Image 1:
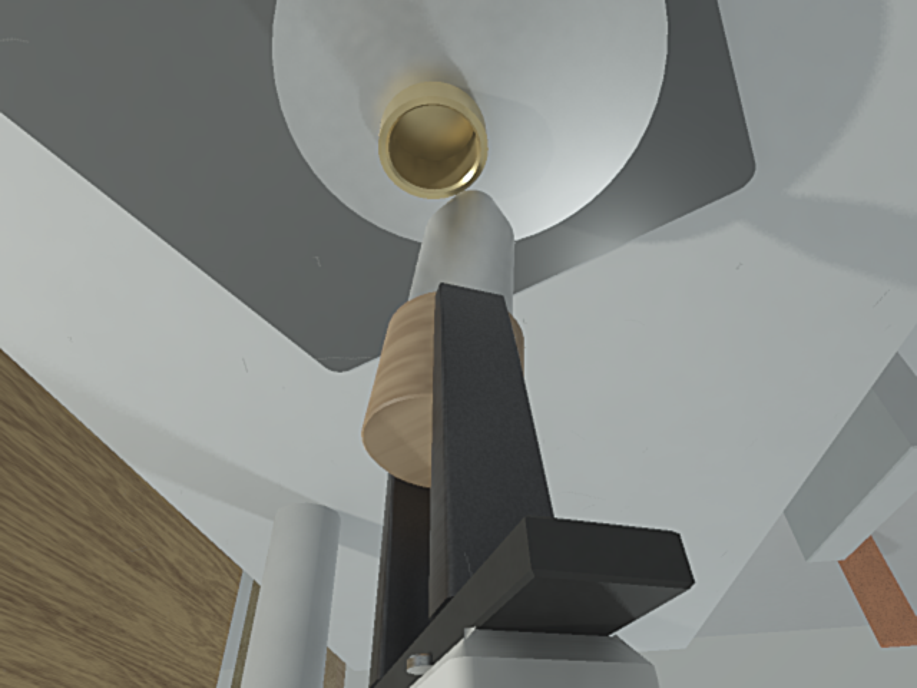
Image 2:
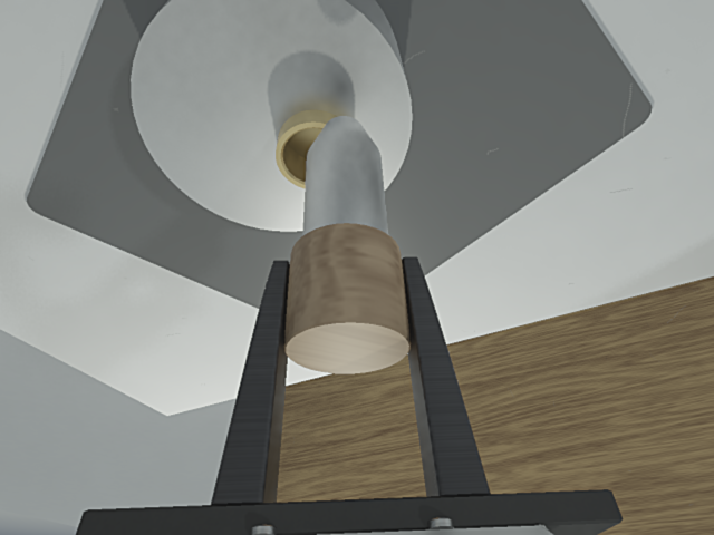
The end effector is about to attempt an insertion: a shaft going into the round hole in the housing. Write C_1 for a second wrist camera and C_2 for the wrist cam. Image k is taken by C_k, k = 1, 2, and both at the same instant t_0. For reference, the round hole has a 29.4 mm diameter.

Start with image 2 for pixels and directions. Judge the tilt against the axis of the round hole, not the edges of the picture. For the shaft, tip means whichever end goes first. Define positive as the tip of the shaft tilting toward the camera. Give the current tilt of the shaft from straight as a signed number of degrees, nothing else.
7
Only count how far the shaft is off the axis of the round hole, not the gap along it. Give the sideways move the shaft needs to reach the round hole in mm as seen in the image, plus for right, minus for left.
-11.8 mm
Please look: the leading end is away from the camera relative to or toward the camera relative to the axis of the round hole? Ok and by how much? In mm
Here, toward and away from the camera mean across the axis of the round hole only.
toward, 18.2 mm
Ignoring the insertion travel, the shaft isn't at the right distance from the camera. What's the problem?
It's too close to the camera.
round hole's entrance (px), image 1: x=433, y=151
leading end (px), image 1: x=472, y=211
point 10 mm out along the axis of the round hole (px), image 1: x=433, y=167
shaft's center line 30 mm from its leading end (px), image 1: x=465, y=265
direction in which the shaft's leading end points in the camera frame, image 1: [0.09, -0.70, 0.71]
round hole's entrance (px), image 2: x=315, y=158
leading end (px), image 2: x=343, y=133
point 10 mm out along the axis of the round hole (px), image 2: x=314, y=171
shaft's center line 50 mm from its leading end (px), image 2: x=345, y=226
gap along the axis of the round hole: 8.7 mm
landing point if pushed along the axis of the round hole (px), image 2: x=343, y=122
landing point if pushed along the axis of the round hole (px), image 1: x=471, y=197
